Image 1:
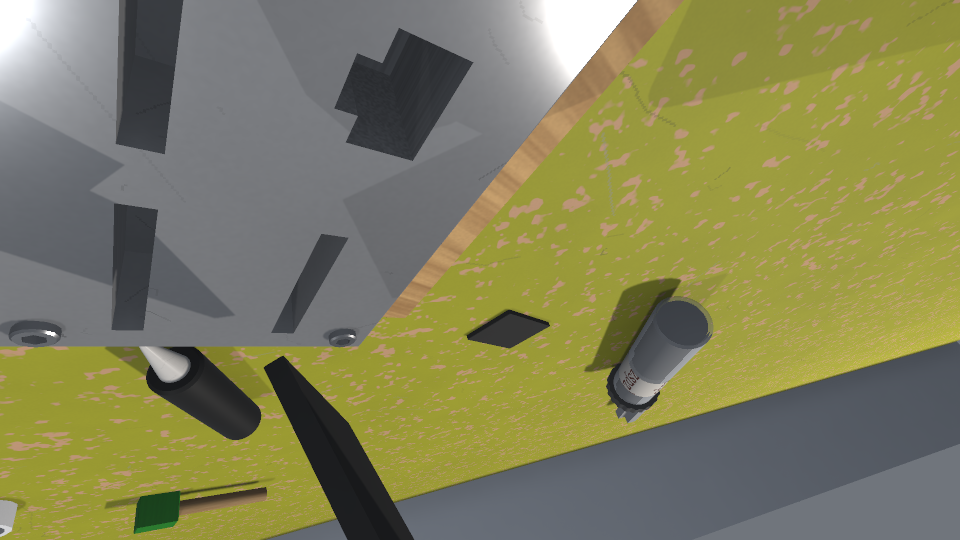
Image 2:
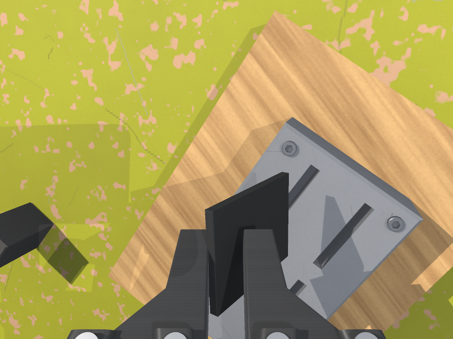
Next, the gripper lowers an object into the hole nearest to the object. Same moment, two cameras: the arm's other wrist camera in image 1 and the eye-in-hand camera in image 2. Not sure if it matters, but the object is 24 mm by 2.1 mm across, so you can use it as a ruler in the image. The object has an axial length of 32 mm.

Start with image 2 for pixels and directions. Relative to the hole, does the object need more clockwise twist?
Yes.
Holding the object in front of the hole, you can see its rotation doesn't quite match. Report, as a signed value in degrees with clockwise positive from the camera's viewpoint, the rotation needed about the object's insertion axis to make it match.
+34 degrees
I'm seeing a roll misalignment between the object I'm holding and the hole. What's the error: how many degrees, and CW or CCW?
34° CCW
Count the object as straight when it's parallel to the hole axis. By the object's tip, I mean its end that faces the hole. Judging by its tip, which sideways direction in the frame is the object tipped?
Right
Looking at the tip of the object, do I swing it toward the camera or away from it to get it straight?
Away
